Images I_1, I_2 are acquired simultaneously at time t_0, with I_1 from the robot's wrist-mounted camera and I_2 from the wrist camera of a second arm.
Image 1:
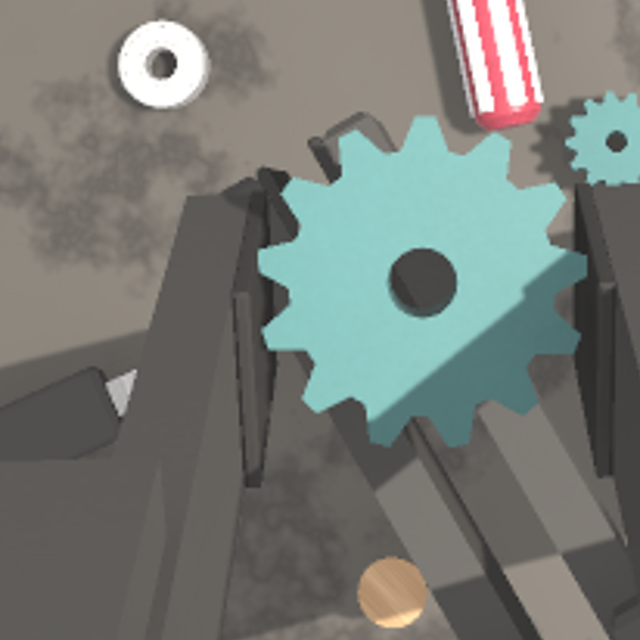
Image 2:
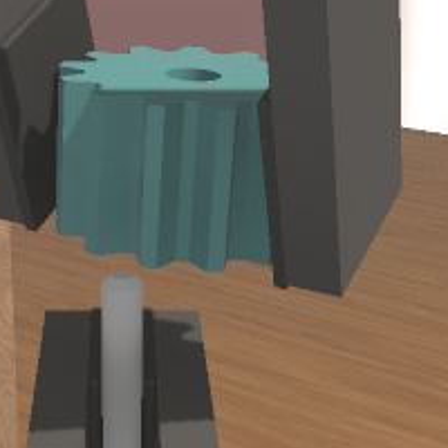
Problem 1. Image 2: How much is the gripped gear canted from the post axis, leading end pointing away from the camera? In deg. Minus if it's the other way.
1
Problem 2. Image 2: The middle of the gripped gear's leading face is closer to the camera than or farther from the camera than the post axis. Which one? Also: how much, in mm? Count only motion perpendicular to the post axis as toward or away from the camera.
Closer, 8.9 mm
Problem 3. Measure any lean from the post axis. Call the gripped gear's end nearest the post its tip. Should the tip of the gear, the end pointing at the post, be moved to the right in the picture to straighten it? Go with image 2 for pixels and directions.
Yes
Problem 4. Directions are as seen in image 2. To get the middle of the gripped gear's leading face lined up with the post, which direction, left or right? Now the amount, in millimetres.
Left, 7.1 mm
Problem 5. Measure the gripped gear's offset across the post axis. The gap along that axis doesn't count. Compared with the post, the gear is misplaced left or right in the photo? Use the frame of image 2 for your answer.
Right
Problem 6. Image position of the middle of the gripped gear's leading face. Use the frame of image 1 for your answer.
(422, 277)
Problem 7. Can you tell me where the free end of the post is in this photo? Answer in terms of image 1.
(322, 230)
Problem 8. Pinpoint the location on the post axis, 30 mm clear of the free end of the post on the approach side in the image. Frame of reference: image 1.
(288, 233)
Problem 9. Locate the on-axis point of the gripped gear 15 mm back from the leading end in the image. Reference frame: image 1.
(422, 282)
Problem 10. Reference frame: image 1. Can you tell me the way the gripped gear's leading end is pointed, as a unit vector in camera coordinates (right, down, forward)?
[-0.01, 0.02, 1.00]
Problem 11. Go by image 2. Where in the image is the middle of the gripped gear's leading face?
(183, 224)
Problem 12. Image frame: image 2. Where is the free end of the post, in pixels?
(122, 275)
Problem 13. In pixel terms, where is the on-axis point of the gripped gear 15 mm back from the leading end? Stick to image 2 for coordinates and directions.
(191, 94)
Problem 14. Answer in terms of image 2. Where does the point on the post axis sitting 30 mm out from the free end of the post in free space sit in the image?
(122, 27)
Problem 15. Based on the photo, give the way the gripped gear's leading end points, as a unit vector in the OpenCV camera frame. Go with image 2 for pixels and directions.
[-0.04, 0.93, 0.37]
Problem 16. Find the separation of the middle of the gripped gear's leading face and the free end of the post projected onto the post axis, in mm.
9.5 mm
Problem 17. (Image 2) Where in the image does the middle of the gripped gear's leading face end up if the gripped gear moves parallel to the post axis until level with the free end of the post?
(182, 302)
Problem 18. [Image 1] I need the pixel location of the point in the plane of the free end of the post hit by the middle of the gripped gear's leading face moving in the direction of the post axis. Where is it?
(426, 274)
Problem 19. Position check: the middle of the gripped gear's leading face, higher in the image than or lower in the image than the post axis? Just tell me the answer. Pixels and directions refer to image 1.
Lower
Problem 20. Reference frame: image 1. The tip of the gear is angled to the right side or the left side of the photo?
It is angled to the left side.
